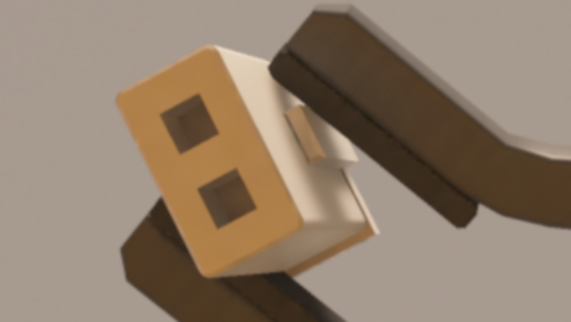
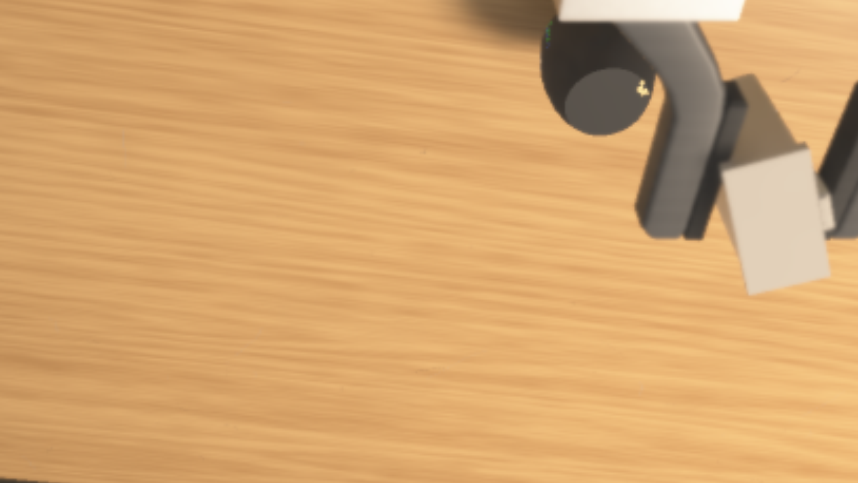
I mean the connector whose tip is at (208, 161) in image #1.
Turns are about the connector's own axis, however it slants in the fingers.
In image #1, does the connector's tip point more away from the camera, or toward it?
Toward
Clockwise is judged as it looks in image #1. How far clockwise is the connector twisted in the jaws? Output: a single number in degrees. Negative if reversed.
21
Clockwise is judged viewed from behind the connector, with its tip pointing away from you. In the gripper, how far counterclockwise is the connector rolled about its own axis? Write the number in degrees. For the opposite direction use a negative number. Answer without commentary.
21
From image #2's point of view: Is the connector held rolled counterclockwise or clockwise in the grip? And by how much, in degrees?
Counterclockwise, 21°
